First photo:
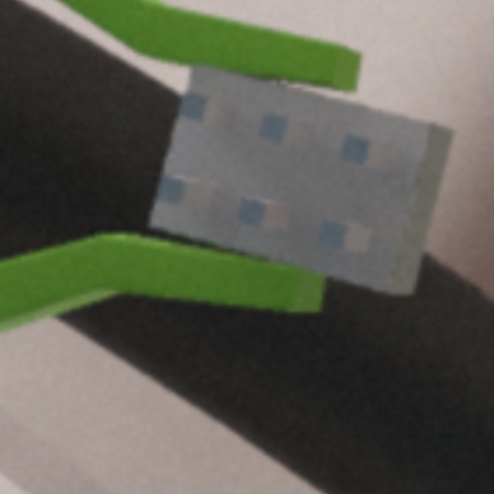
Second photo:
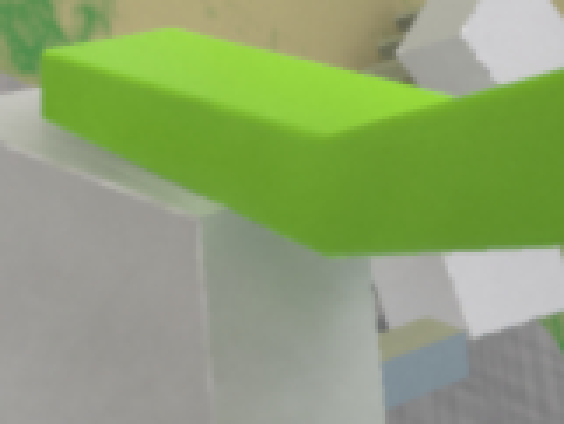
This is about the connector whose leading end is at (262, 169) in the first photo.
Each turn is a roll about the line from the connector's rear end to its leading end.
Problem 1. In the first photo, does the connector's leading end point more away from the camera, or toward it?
Toward
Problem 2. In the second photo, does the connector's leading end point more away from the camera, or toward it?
Away
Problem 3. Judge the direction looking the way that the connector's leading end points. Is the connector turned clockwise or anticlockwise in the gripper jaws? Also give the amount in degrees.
Anticlockwise, 5 degrees
